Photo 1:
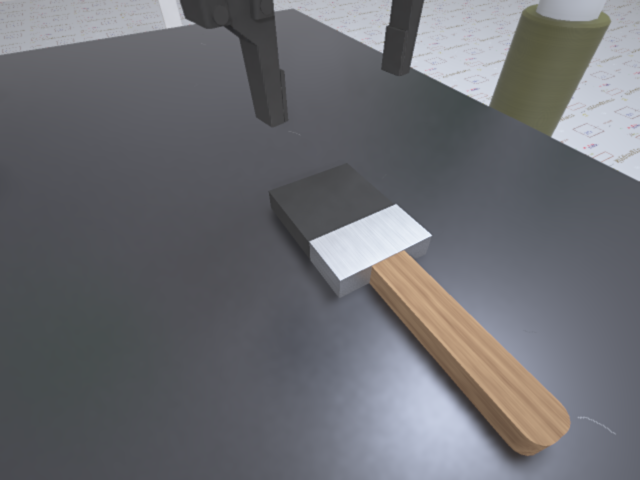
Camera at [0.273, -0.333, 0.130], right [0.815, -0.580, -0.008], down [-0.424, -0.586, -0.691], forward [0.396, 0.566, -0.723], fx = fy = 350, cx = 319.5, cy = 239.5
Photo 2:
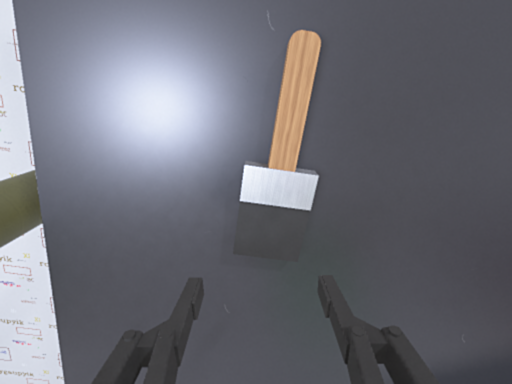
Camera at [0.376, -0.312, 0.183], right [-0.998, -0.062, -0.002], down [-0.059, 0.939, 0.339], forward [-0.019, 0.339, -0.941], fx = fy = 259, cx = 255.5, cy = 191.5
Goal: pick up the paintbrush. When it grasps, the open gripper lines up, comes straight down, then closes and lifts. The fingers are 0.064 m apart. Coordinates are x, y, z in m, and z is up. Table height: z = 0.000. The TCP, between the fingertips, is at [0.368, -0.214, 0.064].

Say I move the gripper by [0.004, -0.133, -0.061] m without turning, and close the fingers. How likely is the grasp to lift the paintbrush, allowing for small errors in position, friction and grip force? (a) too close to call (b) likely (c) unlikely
a
